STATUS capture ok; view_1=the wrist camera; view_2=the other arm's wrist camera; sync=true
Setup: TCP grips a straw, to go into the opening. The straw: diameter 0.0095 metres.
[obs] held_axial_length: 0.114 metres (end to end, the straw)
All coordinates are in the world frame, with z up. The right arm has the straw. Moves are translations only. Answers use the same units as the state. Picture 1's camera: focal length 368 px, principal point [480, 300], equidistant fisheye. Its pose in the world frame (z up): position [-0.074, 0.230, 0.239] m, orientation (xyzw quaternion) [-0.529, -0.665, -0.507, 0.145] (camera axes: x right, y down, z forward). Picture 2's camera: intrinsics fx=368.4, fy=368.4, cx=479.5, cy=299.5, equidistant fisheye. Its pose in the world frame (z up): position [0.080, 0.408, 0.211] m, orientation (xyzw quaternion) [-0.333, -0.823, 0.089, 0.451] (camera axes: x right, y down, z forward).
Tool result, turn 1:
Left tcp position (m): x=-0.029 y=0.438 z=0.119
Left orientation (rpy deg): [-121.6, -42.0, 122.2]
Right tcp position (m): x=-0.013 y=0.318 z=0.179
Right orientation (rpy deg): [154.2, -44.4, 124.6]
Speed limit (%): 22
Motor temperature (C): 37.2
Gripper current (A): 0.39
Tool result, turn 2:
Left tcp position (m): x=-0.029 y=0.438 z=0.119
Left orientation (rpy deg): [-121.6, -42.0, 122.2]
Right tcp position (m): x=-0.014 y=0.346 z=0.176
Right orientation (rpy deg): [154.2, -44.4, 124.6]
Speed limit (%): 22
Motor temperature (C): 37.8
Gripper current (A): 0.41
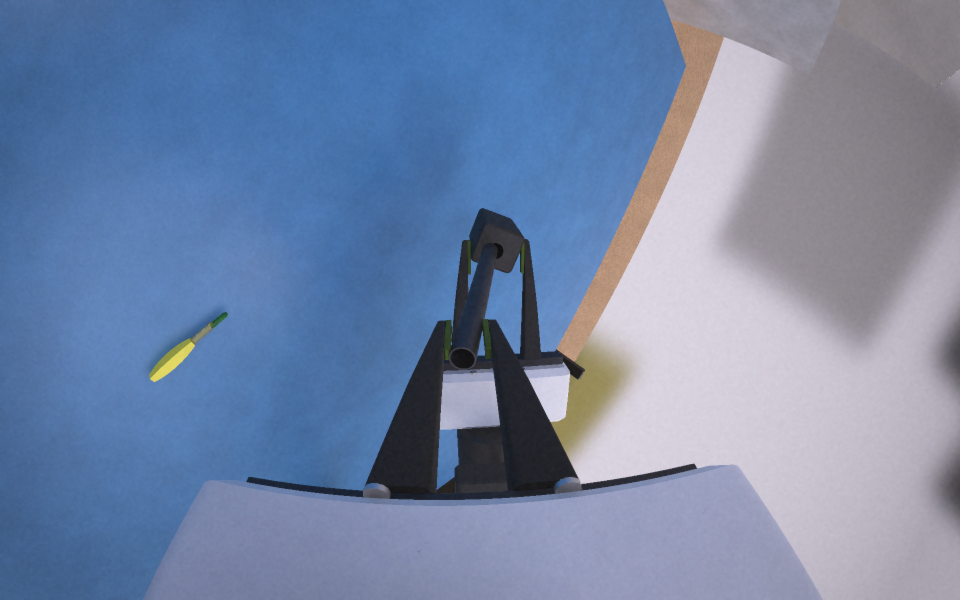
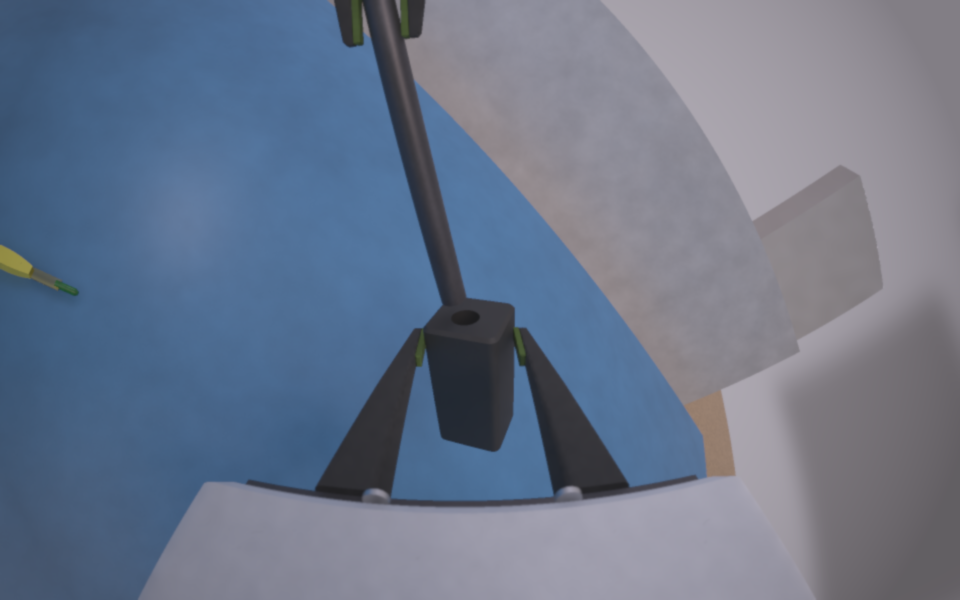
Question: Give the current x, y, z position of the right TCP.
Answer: x=-0.014 y=0.346 z=0.176
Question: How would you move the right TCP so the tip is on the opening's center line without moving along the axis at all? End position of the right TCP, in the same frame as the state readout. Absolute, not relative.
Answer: x=-0.013 y=0.349 z=0.179
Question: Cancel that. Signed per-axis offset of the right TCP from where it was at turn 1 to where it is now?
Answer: x=-0.001 y=0.028 z=-0.003
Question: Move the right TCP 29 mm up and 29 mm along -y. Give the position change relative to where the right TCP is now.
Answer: x=0.000 y=-0.029 z=0.029
